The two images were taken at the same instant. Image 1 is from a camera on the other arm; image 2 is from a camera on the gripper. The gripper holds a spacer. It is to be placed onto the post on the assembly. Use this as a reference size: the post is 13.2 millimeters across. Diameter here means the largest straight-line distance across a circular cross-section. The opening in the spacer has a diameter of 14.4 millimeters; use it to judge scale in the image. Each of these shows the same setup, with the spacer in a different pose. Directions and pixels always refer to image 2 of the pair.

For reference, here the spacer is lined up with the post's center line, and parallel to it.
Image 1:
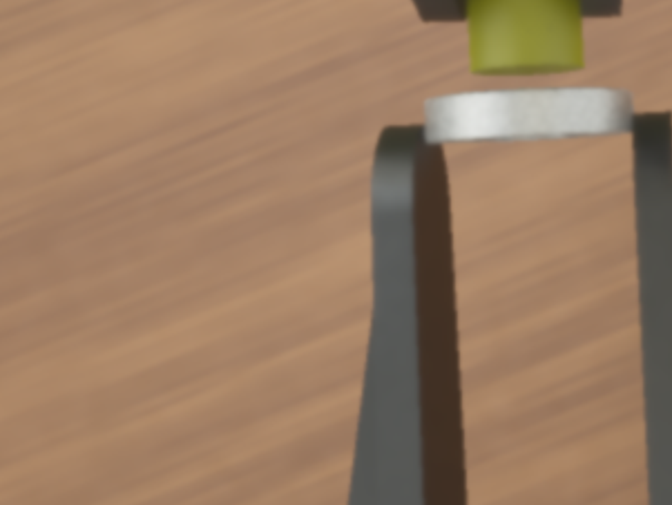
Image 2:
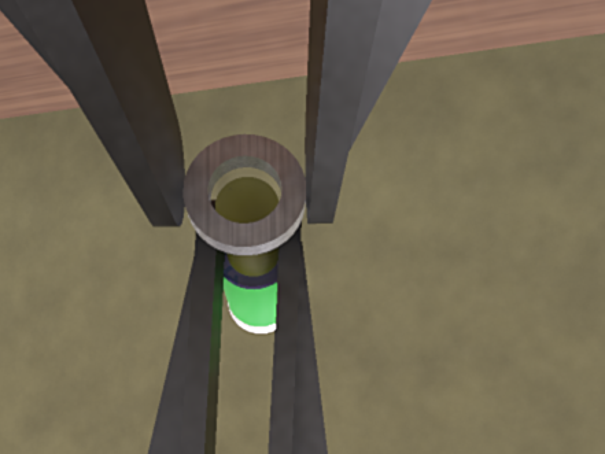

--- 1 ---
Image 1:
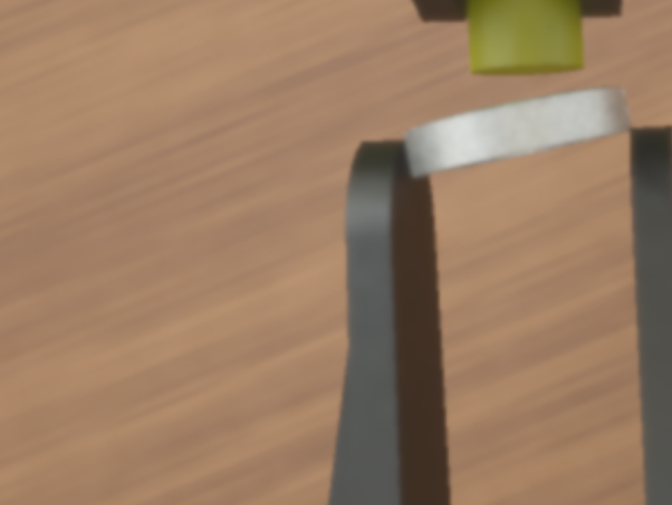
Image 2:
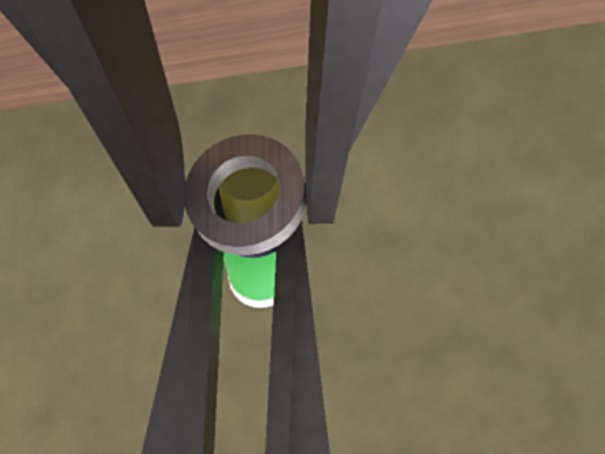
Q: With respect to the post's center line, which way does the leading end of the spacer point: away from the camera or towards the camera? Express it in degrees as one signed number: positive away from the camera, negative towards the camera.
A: -2

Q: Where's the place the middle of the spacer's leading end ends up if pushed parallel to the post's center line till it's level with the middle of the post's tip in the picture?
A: (249, 210)
